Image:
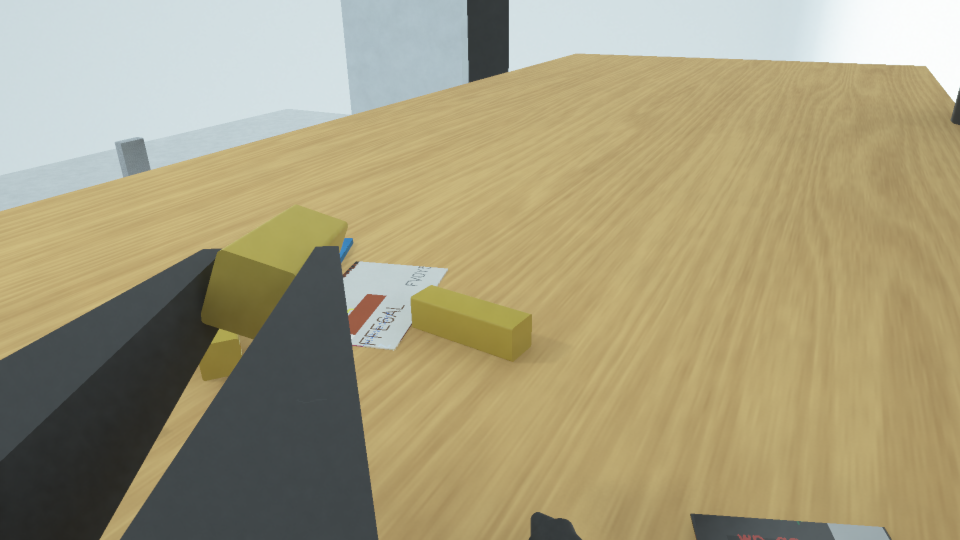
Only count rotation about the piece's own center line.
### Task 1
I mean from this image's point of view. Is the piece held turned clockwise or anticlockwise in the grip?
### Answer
Clockwise

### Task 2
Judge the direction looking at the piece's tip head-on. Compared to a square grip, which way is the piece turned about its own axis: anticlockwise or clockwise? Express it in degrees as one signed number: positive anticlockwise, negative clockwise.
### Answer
21
